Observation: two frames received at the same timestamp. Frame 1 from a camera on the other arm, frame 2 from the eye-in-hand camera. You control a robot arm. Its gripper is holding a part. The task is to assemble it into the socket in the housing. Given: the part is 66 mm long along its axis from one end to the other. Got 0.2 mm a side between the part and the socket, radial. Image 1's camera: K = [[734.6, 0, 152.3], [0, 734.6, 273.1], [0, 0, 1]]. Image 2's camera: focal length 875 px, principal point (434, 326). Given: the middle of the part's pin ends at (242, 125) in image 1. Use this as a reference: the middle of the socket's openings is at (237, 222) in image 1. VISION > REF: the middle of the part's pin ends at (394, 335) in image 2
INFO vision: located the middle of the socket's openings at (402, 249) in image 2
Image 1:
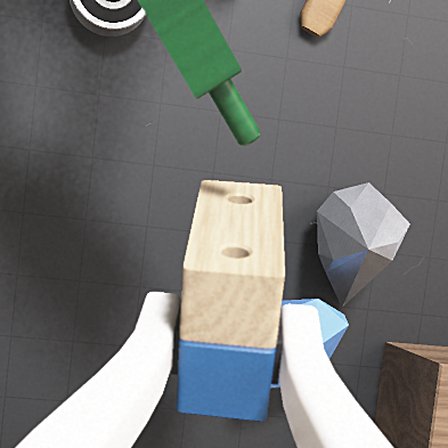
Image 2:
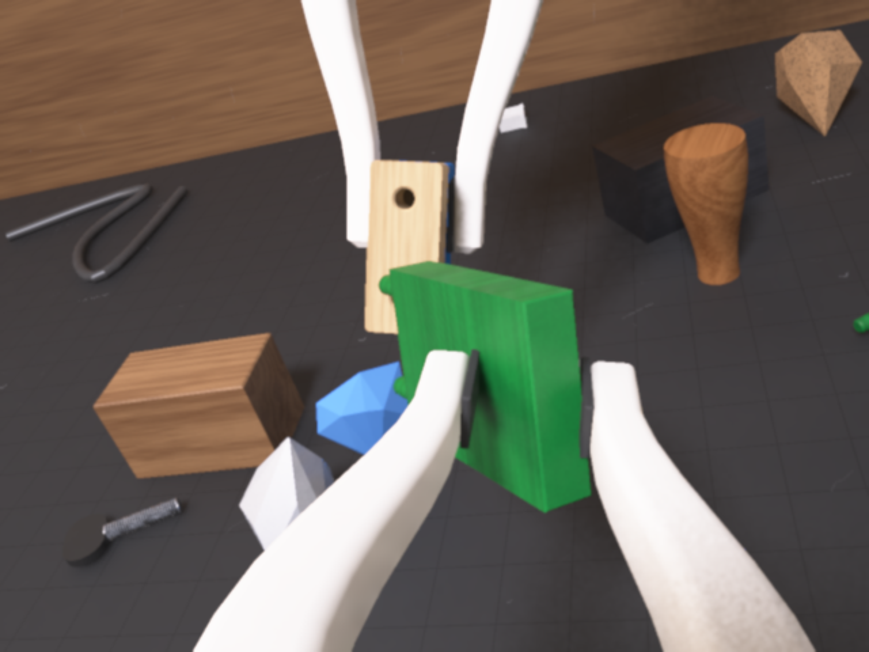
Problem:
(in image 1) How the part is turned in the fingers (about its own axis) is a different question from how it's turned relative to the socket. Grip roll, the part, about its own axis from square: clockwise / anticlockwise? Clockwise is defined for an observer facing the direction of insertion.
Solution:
anticlockwise
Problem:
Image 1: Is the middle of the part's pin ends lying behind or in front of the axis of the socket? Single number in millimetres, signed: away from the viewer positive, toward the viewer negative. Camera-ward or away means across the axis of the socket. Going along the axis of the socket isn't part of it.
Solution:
18.4
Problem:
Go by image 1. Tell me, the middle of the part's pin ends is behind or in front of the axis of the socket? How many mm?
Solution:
18.4 mm behind
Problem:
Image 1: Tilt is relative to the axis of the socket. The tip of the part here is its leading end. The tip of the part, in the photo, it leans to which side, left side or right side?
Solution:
right
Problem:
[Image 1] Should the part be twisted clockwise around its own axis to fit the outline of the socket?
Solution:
yes
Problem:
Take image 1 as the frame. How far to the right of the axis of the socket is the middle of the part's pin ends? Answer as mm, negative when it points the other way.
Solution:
-0.8
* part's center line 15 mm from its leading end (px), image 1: (205, 61)
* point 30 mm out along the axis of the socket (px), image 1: (251, 65)
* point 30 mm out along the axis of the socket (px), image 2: (380, 263)
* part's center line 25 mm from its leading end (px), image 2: (443, 355)
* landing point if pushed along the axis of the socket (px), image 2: (403, 324)
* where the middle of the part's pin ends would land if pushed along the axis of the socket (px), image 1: (237, 186)
